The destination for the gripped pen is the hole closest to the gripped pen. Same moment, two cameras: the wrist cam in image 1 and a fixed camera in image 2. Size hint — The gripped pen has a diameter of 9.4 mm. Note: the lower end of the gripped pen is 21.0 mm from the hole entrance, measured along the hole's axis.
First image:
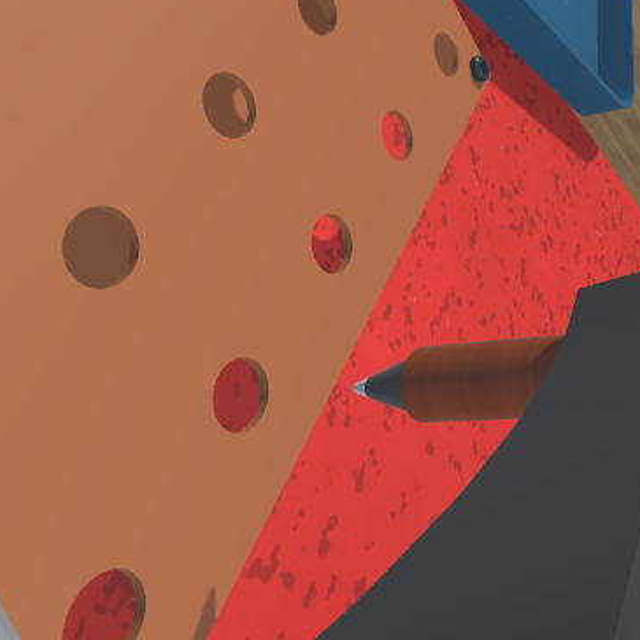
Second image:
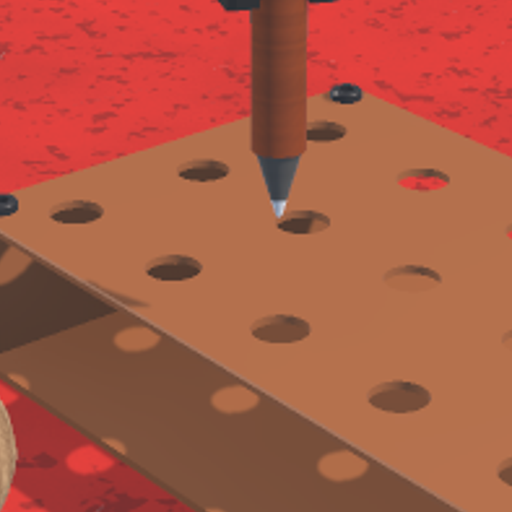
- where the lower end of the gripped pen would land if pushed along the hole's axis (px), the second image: [278, 325]
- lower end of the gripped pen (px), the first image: [355, 388]
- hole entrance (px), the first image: [241, 394]
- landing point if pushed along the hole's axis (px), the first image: [235, 399]
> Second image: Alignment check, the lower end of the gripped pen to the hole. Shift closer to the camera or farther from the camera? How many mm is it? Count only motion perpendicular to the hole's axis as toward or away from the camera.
1.3 mm closer
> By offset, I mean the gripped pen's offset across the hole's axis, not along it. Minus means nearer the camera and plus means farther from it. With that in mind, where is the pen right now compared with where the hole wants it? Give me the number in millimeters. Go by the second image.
+1.3 mm
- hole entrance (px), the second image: [280, 329]
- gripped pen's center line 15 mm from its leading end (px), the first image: [444, 382]
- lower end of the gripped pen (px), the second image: [278, 215]
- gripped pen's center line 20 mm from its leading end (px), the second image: [278, 102]
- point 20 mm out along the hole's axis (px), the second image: [280, 224]
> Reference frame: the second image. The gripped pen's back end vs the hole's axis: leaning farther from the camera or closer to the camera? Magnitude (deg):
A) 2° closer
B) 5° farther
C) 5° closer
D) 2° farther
B
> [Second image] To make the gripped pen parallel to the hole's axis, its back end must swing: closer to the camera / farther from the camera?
closer
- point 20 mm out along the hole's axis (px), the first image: [354, 384]
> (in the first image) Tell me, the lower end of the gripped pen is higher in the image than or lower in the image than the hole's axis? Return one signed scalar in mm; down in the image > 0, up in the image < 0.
+0.5
